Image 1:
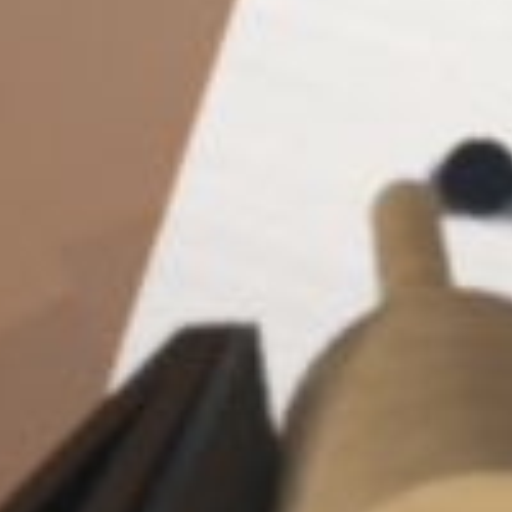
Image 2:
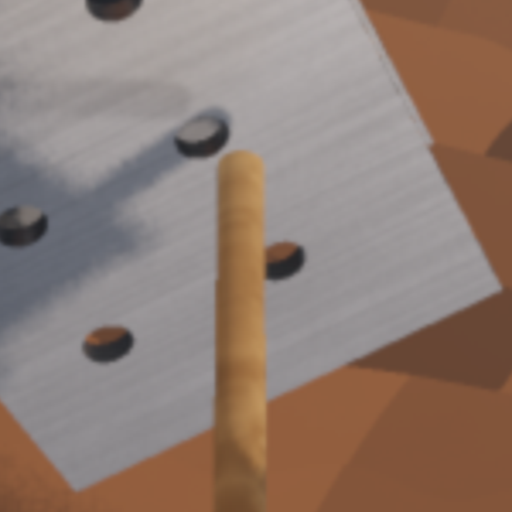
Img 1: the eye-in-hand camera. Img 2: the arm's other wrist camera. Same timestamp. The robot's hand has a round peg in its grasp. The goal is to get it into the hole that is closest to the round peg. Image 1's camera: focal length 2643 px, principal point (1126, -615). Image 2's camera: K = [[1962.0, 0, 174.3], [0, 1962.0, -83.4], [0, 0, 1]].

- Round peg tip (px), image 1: (404, 211)
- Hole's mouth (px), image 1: (479, 177)
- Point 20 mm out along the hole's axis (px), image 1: (405, 254)
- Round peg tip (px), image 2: (240, 165)
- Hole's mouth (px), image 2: (202, 137)
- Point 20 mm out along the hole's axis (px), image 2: (251, 289)
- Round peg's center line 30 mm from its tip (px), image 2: (239, 460)
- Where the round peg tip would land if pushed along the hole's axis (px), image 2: (223, 115)
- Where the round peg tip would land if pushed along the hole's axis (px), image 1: (430, 185)
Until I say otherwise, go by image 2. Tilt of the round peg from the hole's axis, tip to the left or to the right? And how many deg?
Right, 15 degrees
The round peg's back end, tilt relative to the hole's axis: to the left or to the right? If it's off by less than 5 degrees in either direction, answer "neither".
Left
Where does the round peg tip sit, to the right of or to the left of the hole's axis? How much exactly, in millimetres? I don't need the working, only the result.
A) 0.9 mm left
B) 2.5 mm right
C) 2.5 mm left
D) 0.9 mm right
B
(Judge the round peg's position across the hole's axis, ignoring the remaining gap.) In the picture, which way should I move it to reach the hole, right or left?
left
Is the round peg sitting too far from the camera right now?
No
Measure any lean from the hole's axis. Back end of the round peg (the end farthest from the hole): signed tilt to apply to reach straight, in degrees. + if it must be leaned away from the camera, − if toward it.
-5°
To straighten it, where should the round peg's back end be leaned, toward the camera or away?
It should be leaned toward the camera.
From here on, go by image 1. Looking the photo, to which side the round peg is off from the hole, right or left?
Left
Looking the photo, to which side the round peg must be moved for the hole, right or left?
Right
